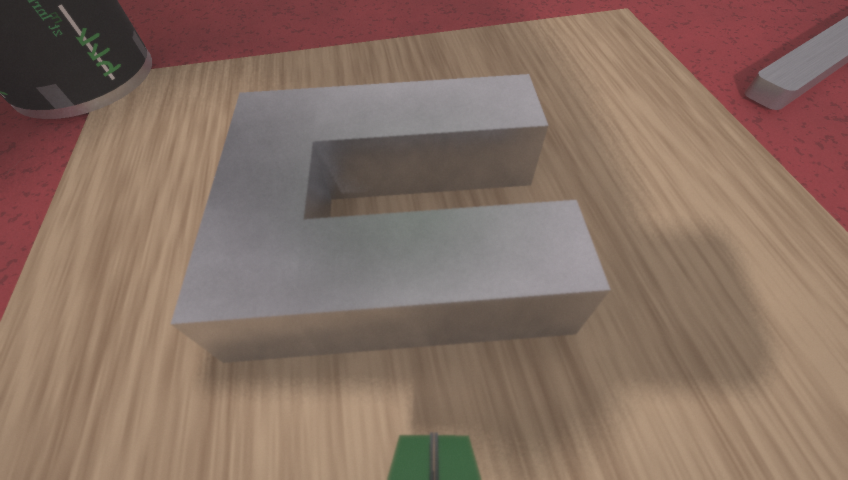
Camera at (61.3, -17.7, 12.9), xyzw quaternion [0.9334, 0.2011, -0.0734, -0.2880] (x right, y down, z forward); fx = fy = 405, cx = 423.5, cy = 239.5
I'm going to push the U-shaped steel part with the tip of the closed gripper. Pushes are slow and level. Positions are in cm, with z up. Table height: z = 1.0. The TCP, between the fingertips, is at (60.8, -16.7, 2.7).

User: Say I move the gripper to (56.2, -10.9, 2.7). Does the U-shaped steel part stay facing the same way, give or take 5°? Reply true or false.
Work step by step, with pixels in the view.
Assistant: The push goes from (434, 456) to (377, 206).
In the view, it goes mostly up.
The center of mass is at (377, 203). Projected to the push's height, it's at (376, 199).
The push's line passes through the center of mass.
Pushing up, through the center of mass, slides it with almost no turn.
Answer: true
